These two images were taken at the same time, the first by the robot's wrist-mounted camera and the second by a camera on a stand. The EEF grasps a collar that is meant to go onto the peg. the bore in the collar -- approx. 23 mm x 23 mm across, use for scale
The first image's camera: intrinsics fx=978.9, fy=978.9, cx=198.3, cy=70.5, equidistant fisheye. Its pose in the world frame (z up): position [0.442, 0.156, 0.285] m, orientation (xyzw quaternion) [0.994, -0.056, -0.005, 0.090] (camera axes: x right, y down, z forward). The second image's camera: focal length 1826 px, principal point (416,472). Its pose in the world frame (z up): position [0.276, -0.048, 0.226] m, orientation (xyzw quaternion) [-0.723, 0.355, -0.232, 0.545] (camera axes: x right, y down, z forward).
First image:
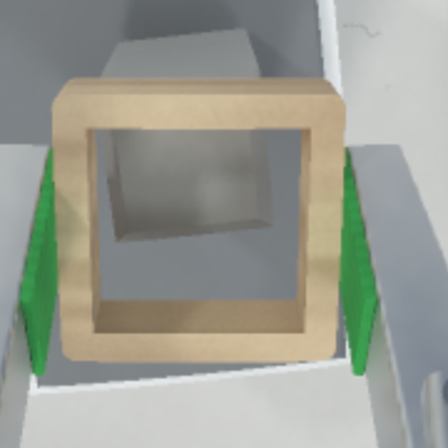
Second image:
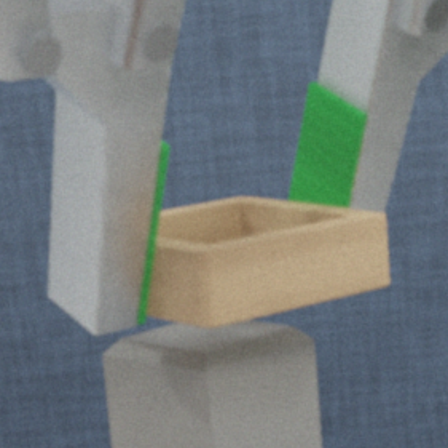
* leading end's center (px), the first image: (198,207)
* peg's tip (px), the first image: (185,163)
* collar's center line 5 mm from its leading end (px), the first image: (198,222)
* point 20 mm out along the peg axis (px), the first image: (183,217)
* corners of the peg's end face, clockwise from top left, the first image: (110,105), (245,90), (259,218), (128,232)
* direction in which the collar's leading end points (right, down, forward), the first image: [0.00, -0.18, 0.98]
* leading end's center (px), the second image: (230,292)
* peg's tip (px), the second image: (207,332)
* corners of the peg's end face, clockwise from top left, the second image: (121,338), (209,314), (292,326), (205,352)
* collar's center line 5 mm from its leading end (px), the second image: (227,254)
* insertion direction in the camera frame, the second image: [0.05, 0.95, 0.30]
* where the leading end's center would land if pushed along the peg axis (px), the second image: (234,333)
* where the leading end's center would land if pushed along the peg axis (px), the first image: (198,193)

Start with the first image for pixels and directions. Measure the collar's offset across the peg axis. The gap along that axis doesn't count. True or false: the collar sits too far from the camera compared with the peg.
True

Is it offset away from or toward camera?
Away

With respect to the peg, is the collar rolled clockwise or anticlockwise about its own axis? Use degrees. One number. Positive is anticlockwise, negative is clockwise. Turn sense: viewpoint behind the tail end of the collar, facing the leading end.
-6

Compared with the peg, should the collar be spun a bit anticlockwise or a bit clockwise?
anticlockwise
